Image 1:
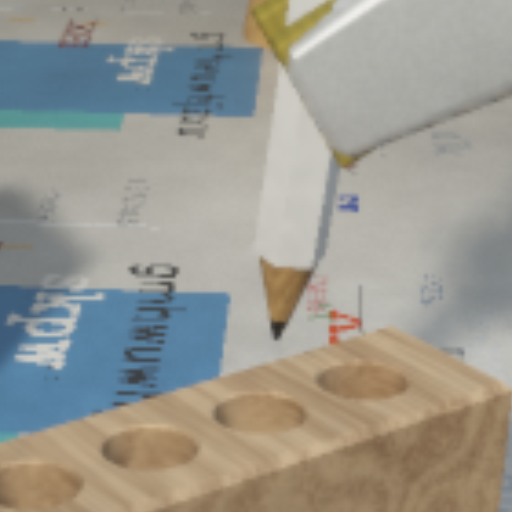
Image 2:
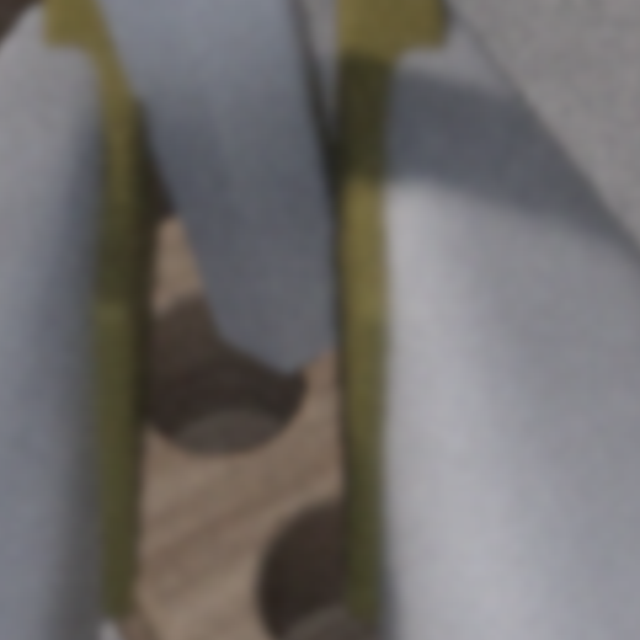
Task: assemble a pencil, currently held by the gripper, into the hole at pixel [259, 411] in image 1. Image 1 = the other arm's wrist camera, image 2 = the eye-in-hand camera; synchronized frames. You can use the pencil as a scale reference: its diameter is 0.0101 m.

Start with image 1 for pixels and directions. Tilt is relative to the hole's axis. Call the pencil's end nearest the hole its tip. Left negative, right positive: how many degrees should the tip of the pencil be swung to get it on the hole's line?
6°
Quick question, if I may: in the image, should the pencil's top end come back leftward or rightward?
It should come back 6° leftward.
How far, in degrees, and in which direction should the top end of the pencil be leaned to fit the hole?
6° to the left
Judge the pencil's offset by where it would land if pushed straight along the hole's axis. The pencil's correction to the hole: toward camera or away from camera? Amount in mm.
Toward camera, 6.7 mm.
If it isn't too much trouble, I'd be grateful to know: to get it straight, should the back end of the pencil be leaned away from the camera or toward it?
Away
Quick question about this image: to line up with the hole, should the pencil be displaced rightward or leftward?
It should be displaced leftward.
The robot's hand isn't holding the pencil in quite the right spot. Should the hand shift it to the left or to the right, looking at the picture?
It should shift it to the left.
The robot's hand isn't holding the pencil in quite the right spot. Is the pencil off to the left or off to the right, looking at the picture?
It's off to the right.
